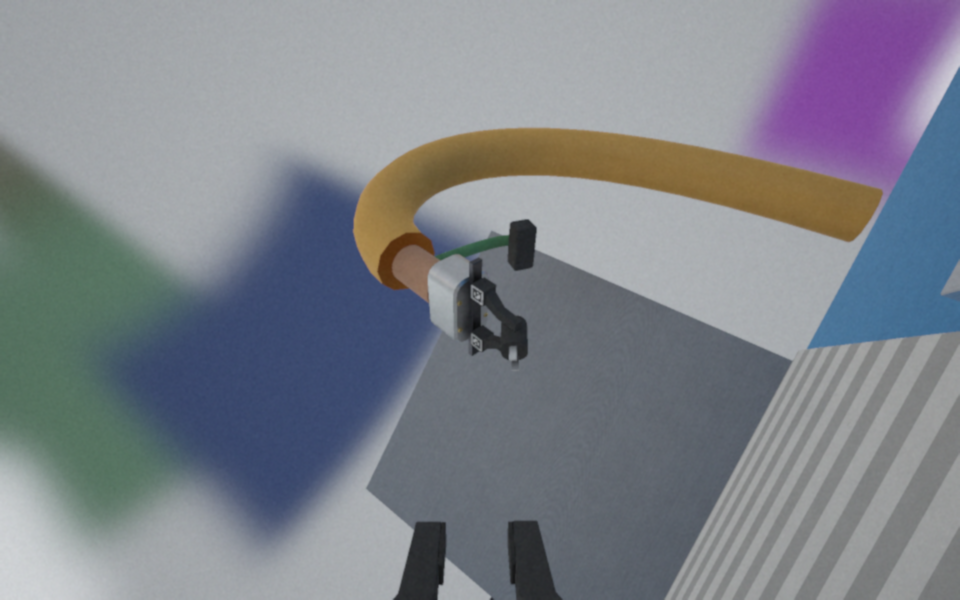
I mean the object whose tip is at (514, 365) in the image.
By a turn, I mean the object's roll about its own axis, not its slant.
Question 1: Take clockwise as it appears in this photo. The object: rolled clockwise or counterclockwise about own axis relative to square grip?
counterclockwise
